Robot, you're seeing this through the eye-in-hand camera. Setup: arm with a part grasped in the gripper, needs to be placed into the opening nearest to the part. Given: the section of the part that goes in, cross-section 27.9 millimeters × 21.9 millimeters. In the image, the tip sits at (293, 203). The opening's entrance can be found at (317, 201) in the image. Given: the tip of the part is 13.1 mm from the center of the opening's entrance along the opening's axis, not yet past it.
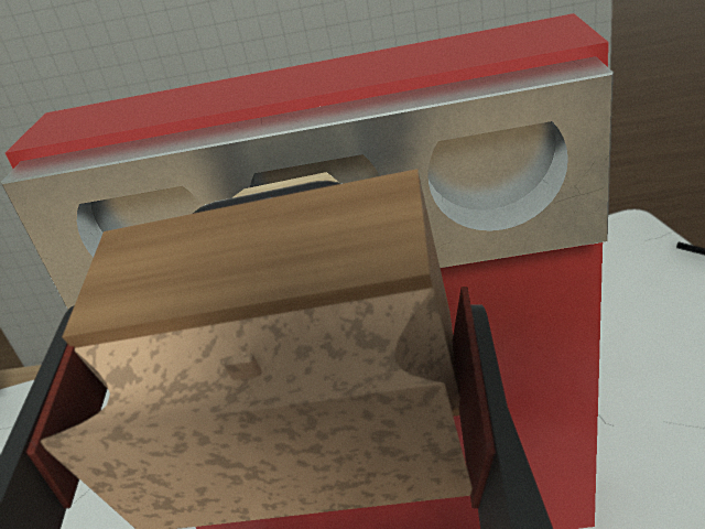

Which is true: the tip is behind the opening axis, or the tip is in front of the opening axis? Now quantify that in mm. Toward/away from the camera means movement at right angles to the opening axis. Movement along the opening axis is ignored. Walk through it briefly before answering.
Tip at (293, 203), opening at (317, 201)
Gap along the axis ≈ 13.1 mm
Pushed straight in, it lands at (297, 175)
Its miss has a component of 24.1 px toward the viewer
Scale that way ≈ 3.97 px/mm
Offset = 24.1 / 3.97 = 6.1 mm
So: 6.1 mm in front
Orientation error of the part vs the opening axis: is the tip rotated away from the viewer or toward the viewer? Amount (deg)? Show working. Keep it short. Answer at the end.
Tip at (293, 203)
50 mm back along its center line: (273, 412)
If it were straight, that would be at (273, 368)
The difference has a component of 48.4 px away from the viewer
At about 4.89 px/mm, that's 48.4 / 4.89 = 9.9 mm
Its rear end leans asin(9.9 / 50) = 11° that way, so its tip points toward the viewer
So: 11 degrees toward
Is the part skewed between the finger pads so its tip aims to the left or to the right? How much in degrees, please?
0 degrees
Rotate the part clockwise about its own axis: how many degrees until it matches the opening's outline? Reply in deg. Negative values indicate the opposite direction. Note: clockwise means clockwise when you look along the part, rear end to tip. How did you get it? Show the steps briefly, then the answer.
Across its tip, its midline runs from (245, 212) to (343, 193)
Matched to the opening, that would run from (244, 210) to (343, 196)
So it's rolled about 4° anticlockwise
So: 4
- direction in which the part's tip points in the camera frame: [0.00, -0.71, 0.71]
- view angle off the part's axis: 40 degrees
